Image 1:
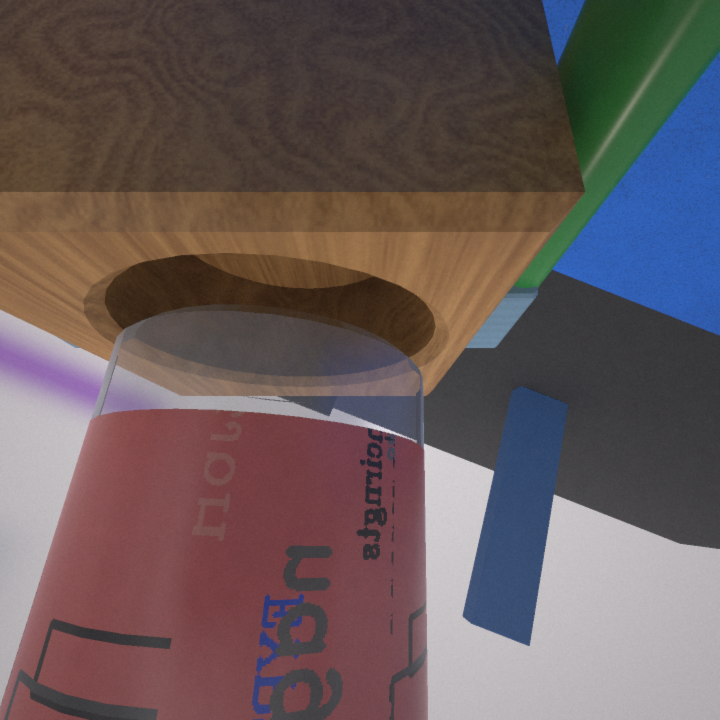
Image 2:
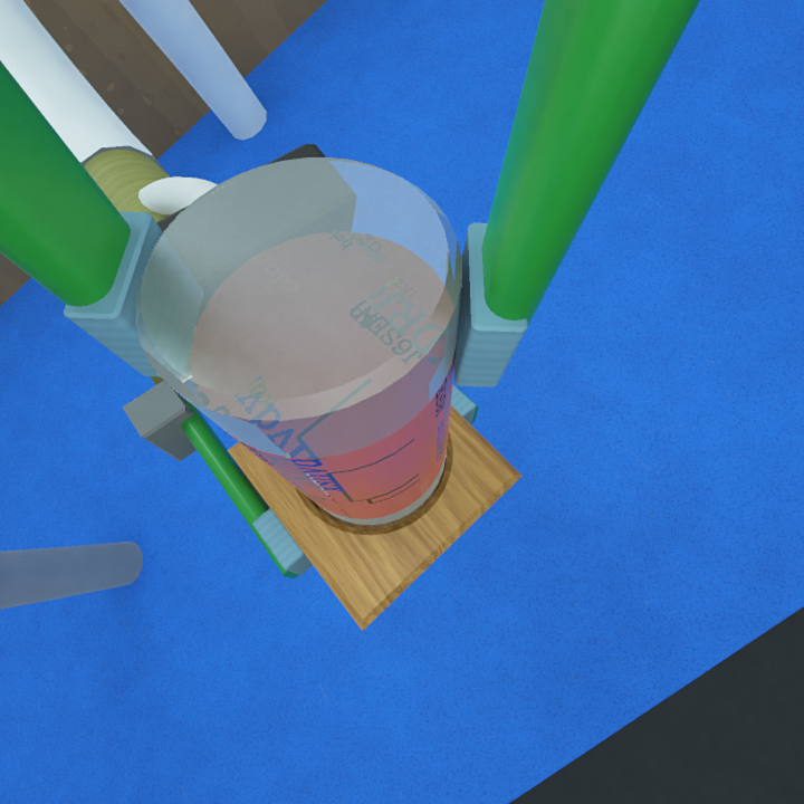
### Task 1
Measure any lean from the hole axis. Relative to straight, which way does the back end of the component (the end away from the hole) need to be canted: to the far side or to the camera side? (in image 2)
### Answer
Camera side
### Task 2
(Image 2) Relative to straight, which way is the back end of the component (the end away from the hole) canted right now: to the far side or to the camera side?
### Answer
Far side
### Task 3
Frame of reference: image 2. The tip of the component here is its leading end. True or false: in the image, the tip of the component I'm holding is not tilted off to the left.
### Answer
True
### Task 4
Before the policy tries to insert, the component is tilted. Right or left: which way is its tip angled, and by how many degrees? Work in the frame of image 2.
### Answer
Right, 4 degrees
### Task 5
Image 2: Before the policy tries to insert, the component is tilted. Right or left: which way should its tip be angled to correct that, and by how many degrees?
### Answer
Left, 4 degrees
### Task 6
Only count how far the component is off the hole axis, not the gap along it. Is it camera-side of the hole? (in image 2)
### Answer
Yes.
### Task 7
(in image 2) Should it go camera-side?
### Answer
No.
